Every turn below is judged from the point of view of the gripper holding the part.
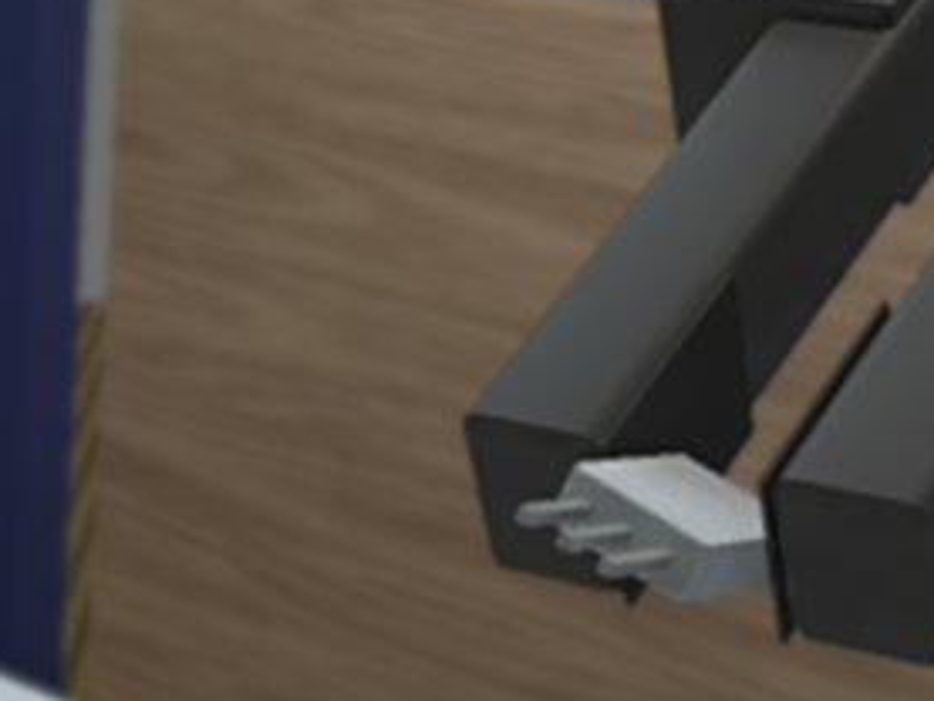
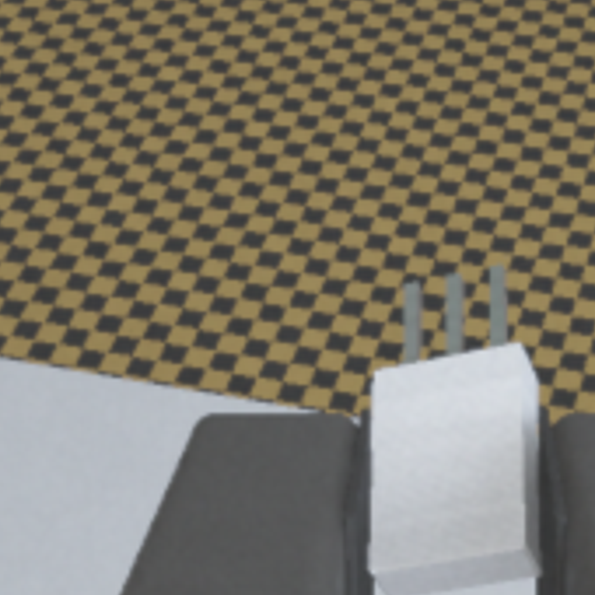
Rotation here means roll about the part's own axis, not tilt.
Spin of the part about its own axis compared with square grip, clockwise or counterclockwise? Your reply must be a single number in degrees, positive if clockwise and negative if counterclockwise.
-18
